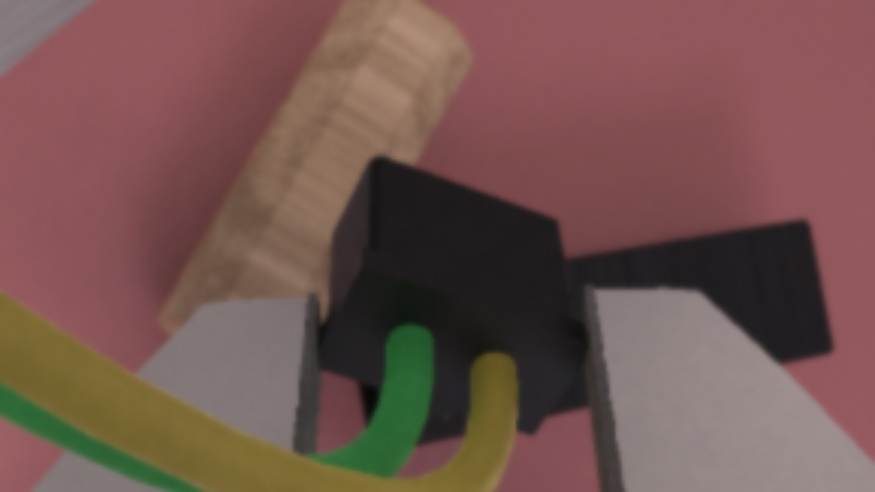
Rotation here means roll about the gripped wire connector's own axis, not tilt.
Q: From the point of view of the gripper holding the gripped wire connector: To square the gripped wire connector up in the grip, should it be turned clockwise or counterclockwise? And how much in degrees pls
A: 26 deg counterclockwise

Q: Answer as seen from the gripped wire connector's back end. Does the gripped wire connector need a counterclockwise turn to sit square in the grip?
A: yes

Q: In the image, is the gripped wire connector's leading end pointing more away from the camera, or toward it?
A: away

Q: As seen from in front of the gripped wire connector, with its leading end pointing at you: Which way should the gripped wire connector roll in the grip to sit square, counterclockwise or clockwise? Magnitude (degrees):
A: 26 deg clockwise
